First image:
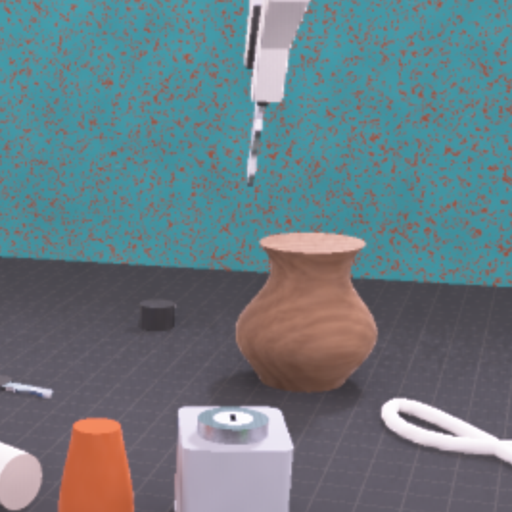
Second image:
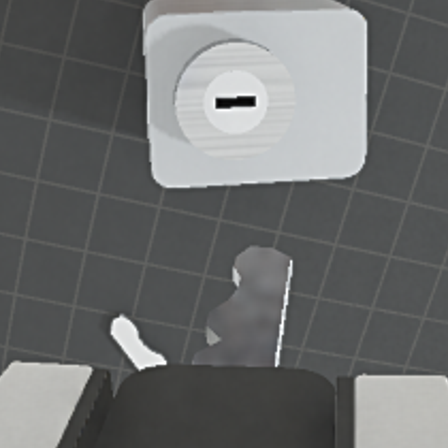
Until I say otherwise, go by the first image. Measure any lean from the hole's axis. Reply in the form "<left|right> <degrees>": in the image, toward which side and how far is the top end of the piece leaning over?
right 4

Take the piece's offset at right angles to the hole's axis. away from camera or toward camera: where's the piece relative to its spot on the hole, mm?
toward camera, 7 mm

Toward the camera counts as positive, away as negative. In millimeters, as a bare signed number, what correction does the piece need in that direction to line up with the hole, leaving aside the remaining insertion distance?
-7

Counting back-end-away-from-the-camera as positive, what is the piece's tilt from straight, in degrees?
-13 degrees

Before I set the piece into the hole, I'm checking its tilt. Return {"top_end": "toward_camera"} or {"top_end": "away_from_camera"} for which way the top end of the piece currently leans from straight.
{"top_end": "toward_camera"}

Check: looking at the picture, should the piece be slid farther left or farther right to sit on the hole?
Farther left

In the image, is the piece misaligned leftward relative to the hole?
No

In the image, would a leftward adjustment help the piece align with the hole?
Yes
